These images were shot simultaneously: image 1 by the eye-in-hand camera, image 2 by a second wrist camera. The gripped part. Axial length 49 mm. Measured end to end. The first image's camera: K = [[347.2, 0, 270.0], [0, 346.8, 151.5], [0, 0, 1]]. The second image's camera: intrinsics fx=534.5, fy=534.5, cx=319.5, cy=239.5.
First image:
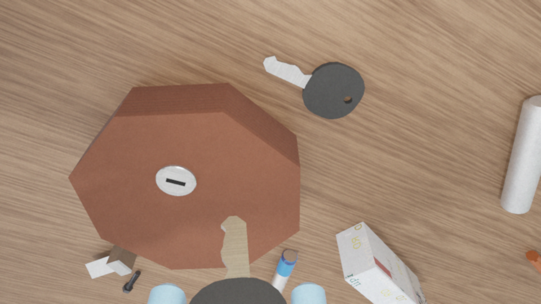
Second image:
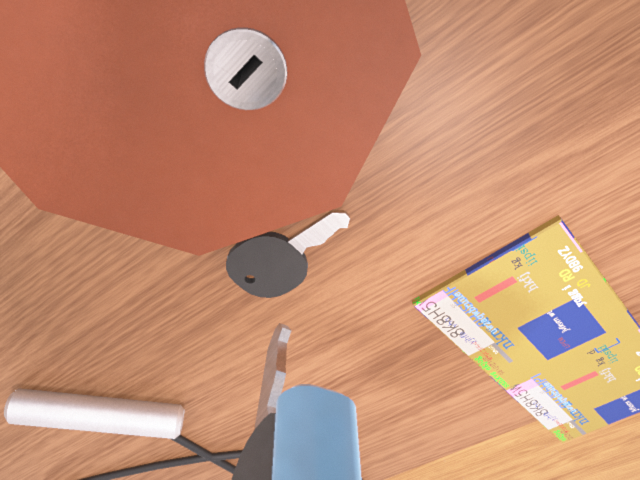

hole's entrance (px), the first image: (175, 182)
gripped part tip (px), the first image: (232, 218)
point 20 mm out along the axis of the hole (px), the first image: (166, 215)
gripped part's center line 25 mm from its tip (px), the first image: (235, 291)
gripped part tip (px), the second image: (281, 327)
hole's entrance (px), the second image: (245, 72)
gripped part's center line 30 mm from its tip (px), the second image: (259, 473)
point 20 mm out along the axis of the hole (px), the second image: (235, 110)
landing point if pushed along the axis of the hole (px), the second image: (287, 210)
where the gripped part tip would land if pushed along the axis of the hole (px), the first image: (239, 140)
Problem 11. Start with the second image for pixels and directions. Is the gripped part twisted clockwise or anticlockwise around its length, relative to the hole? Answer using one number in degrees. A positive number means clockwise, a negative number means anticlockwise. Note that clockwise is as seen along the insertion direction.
-19
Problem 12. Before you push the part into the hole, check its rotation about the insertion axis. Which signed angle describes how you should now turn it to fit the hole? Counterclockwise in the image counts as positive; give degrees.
-19°
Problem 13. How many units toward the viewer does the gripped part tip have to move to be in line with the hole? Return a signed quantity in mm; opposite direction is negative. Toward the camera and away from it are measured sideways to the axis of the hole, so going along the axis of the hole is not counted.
35.4
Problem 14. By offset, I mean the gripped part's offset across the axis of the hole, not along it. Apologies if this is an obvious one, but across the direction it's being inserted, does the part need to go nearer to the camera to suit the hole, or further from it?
nearer
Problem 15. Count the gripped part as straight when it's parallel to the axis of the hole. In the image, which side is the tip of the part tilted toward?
Right
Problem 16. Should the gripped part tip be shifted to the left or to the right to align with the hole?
left
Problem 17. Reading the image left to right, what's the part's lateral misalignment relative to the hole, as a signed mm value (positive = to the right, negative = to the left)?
+14.3 mm
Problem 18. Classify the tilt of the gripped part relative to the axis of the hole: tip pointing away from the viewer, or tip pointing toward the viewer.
toward
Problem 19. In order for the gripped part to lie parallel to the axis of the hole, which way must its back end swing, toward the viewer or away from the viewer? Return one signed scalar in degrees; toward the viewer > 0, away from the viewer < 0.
5
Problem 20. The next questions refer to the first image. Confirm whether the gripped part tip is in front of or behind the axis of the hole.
in front
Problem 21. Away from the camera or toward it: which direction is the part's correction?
Away from the camera.
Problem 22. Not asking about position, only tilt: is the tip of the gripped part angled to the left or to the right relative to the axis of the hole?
left
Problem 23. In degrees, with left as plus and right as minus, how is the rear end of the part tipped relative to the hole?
-6°
